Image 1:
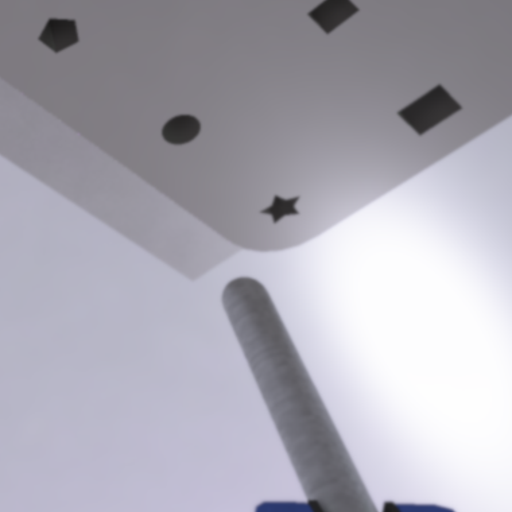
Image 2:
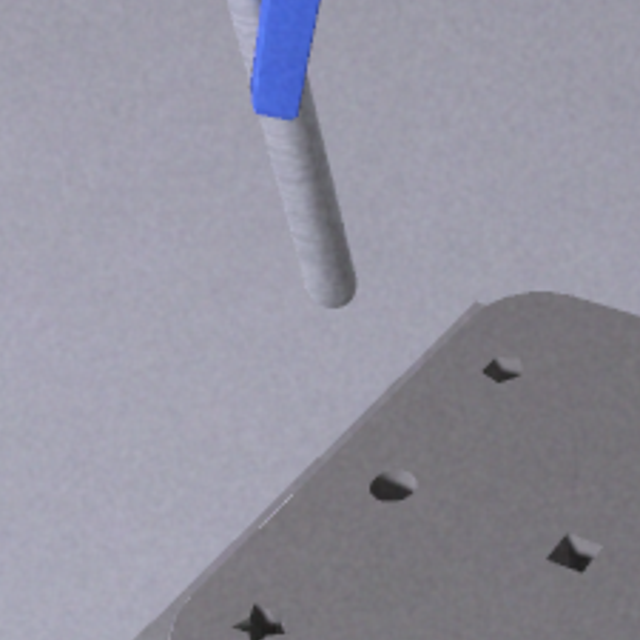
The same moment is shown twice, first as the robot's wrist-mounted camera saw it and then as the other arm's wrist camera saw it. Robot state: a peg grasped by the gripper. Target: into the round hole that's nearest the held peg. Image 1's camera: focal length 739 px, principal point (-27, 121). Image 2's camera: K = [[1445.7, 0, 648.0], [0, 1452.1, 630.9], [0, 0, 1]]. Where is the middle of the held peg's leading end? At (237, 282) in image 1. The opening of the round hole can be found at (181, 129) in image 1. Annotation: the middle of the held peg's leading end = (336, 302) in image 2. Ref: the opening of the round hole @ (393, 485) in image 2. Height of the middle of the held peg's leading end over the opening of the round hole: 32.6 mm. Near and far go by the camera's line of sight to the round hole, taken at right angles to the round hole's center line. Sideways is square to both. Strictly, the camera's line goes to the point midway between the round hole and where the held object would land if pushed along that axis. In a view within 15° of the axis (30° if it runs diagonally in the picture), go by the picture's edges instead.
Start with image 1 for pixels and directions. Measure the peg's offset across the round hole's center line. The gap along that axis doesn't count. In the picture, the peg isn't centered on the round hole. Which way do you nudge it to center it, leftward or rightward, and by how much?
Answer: Rightward, 0.6 mm

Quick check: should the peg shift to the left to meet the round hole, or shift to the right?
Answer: It should shift to the right.
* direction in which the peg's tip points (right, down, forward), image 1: [-0.09, -0.62, 0.78]
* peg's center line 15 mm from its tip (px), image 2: (311, 204)
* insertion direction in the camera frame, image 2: [0.03, 0.67, 0.74]
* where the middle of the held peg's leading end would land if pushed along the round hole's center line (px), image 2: (379, 489)
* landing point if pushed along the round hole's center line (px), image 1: (181, 139)
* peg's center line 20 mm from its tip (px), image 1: (297, 411)
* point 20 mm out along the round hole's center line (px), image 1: (213, 209)

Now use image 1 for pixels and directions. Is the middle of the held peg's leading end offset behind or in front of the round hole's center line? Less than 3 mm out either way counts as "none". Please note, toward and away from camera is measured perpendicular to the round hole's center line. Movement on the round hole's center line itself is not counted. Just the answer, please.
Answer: none

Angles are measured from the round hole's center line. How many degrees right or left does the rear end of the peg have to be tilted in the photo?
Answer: 3.1° left.

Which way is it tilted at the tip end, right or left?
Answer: left
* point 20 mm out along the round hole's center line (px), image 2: (369, 376)

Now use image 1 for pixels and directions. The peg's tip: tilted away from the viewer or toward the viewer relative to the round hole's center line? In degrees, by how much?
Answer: 2.8 degrees toward

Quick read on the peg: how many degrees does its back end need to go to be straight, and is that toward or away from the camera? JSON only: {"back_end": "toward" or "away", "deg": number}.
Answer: {"back_end": "toward", "deg": 2.8}

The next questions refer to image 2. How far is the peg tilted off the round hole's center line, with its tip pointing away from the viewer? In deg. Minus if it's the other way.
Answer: 3.9

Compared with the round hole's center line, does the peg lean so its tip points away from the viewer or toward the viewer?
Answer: away

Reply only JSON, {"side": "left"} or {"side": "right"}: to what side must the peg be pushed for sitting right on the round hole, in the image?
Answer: {"side": "right"}

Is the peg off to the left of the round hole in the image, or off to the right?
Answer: It's off to the left.
